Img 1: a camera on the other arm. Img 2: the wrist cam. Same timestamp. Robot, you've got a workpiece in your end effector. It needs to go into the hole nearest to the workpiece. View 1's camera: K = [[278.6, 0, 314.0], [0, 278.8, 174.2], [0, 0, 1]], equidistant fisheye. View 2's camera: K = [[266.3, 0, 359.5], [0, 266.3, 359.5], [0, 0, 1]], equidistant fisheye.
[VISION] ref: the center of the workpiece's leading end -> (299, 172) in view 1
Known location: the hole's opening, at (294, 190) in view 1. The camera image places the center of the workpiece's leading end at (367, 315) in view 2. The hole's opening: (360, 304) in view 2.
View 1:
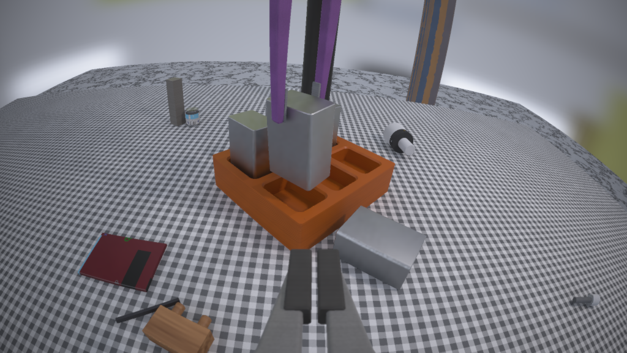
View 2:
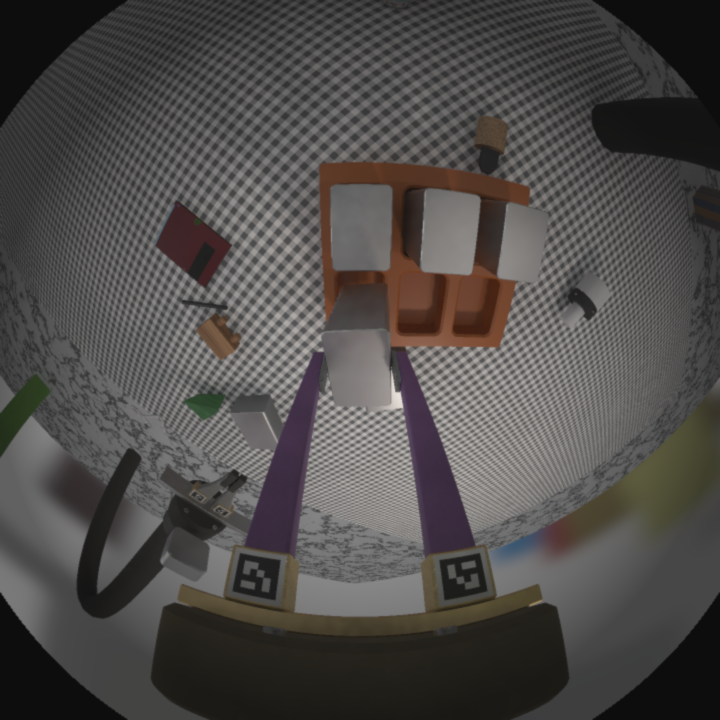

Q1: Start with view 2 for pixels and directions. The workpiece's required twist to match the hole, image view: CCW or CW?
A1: CW
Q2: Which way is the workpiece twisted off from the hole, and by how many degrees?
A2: Counterclockwise, 5.3°
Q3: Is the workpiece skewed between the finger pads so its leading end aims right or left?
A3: right
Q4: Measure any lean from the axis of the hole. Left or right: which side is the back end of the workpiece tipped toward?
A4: Left
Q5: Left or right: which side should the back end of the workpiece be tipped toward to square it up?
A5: Right
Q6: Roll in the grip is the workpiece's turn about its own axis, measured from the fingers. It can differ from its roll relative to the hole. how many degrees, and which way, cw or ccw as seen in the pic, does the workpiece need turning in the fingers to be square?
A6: 5.3° cw
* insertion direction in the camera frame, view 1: [-0.09, 0.84, 0.54]
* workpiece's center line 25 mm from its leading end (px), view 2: (365, 330)
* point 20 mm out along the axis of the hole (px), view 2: (361, 314)
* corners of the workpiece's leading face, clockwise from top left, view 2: (342, 285), (387, 283), (390, 342), (349, 343)
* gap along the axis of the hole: 18 mm
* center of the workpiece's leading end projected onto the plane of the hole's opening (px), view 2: (366, 305)
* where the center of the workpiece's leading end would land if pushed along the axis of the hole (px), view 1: (298, 188)
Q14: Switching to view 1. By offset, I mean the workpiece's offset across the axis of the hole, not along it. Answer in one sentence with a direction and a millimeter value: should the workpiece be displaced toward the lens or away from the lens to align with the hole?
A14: It should be displaced 3 mm toward the lens.
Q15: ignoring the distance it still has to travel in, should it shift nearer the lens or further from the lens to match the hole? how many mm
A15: nearer the lens, 3 mm
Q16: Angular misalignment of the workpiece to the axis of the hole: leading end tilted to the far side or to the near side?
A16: far side
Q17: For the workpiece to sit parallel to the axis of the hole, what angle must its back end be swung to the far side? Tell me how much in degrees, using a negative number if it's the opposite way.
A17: 3.6
